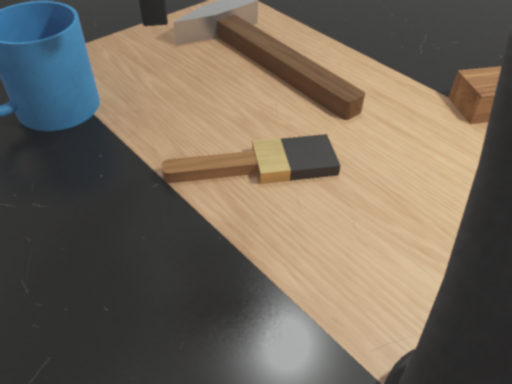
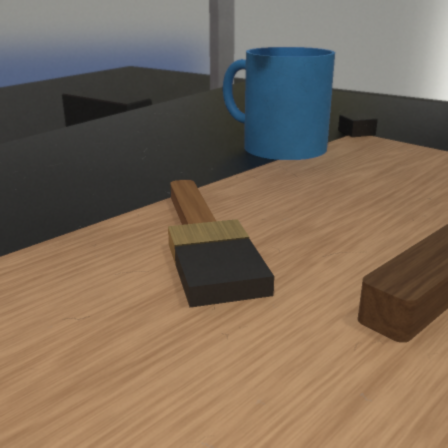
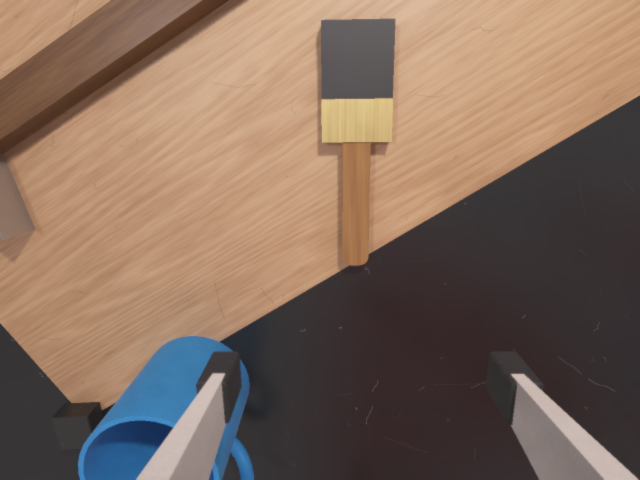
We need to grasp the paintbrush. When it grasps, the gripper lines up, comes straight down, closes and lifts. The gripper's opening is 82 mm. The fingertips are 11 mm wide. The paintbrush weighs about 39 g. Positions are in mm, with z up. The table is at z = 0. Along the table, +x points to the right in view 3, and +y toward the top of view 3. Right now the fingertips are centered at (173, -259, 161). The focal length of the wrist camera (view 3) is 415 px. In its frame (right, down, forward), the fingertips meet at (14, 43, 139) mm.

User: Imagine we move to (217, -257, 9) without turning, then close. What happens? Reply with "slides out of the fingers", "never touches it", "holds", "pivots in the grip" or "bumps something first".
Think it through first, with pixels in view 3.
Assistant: Open fingertips: (349, 243) and (470, 243)
Their height above the table: 9 mm
Way in: a finger hits the paintbrush at (349, 253).
Answer: bumps something first
